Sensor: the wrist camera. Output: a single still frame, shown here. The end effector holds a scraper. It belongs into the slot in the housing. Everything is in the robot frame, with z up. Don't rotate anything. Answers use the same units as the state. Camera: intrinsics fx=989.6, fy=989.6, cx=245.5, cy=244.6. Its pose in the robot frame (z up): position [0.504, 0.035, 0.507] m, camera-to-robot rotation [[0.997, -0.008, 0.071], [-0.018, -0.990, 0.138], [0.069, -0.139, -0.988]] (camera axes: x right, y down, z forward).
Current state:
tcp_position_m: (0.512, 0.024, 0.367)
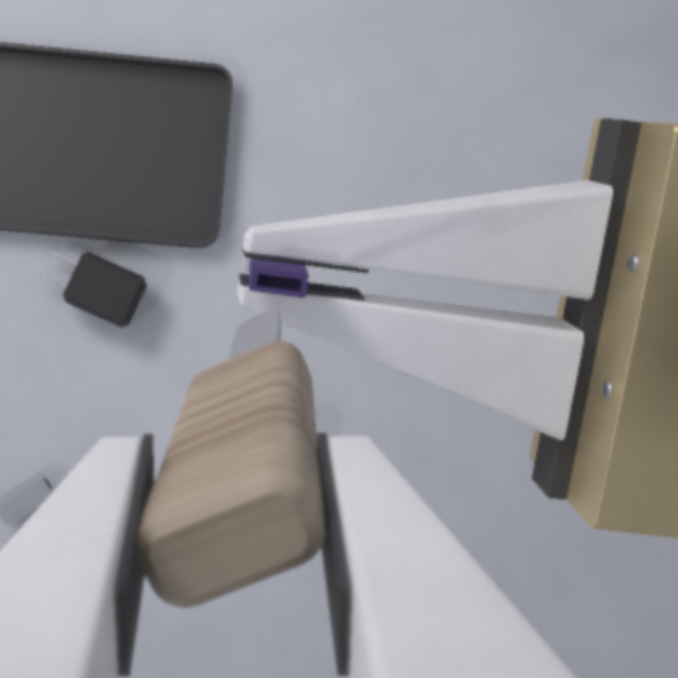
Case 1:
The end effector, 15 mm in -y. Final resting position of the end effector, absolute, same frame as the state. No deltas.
(0.512, 0.009, 0.367)
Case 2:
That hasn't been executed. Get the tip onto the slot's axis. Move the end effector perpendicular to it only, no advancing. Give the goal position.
(0.517, 0.029, 0.369)
